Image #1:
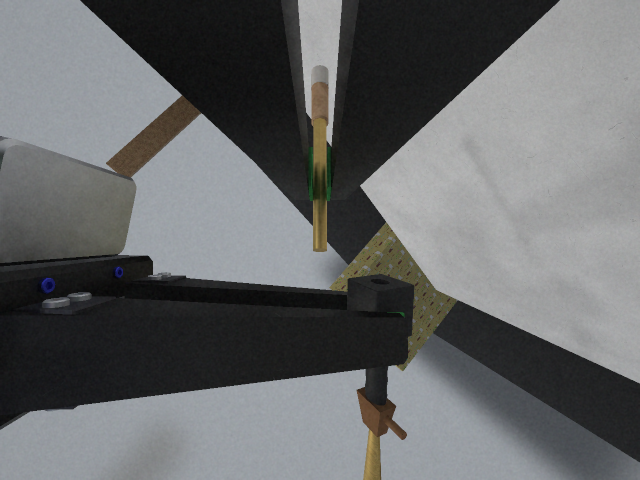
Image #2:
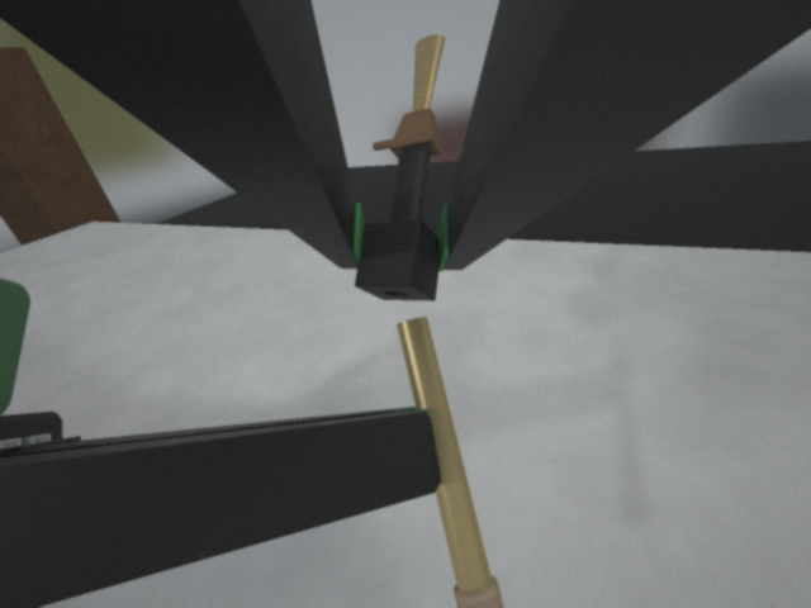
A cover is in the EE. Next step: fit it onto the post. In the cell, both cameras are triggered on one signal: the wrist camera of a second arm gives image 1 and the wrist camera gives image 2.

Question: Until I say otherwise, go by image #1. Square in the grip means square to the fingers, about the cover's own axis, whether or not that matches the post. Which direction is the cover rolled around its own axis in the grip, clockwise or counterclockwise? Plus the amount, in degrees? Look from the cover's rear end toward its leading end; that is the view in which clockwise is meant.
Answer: clockwise, 27.8°
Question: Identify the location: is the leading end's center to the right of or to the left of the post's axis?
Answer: right
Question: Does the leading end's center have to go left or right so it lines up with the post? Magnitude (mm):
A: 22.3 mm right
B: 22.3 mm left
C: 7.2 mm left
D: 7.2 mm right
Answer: B
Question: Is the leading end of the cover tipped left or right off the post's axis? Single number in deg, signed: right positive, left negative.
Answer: 2.5
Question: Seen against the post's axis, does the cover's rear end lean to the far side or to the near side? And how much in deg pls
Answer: far side, 20.3°
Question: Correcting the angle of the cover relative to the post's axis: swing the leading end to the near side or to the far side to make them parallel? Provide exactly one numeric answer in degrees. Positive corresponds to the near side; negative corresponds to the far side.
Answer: -20.3
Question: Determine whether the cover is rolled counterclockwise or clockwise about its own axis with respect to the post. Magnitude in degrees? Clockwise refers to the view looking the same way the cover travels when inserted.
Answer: clockwise, 27.8°
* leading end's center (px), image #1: (379, 281)
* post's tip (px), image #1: (320, 250)
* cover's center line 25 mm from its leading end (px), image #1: (377, 345)
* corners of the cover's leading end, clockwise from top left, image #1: (346, 278), (381, 273), (416, 285), (377, 291)
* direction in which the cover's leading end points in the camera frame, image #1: [0.01, -0.99, -0.13]
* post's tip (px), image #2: (411, 320)
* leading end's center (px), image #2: (395, 293)
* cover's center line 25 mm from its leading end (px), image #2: (406, 215)
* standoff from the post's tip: 12.1 mm
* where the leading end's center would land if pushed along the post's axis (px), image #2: (405, 333)
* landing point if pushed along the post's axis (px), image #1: (378, 249)
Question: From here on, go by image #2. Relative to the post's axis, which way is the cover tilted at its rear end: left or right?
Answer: right
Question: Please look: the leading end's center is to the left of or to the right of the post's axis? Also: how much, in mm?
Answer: left, 2.4 mm
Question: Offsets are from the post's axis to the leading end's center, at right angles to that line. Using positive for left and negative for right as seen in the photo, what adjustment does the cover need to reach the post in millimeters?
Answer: -2.4 mm
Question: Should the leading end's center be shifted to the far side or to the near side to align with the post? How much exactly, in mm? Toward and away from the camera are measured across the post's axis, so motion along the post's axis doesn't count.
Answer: near side, 22.2 mm
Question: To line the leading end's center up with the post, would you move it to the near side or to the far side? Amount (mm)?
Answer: near side, 22.2 mm
